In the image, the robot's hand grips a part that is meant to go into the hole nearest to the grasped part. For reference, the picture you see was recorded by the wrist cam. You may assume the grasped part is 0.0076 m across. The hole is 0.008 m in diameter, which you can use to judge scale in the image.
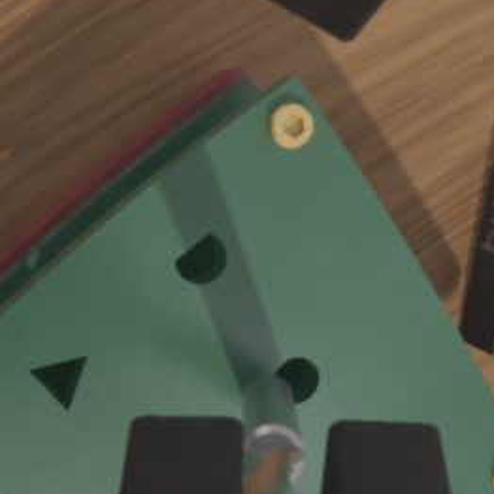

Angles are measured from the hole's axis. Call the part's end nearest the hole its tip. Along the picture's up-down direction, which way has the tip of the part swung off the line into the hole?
Downward

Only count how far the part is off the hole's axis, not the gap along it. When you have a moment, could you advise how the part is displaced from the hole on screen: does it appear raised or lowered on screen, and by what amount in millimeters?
Lowered, 1.3 mm

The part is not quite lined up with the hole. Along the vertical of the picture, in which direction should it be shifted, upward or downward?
Upward

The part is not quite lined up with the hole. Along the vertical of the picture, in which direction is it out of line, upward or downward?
Downward

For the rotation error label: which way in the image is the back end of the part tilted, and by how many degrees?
Left, 20°

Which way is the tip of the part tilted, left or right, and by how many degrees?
Right, 20 degrees

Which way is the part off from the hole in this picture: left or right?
left

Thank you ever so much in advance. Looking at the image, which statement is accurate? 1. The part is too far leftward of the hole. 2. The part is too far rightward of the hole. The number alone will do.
1

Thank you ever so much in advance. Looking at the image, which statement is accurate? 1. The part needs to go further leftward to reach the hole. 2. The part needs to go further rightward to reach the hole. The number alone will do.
2
